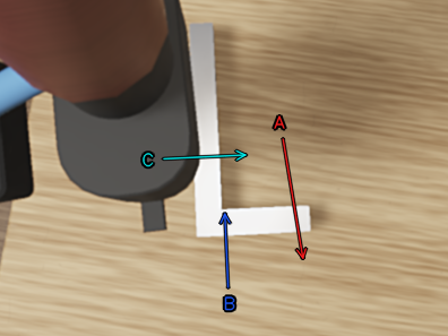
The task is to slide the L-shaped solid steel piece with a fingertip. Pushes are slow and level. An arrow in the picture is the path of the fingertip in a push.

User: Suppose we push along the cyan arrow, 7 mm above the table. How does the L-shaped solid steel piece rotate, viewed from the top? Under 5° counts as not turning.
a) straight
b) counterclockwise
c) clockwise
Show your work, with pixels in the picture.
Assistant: The push goes from (163, 158) to (245, 154).
In the picture, it goes mostly right.
The center of mass is at (222, 155).
The push's line passes through the center of mass.
Pushing right, through the center of mass, slides it with almost no turn.
Answer: a
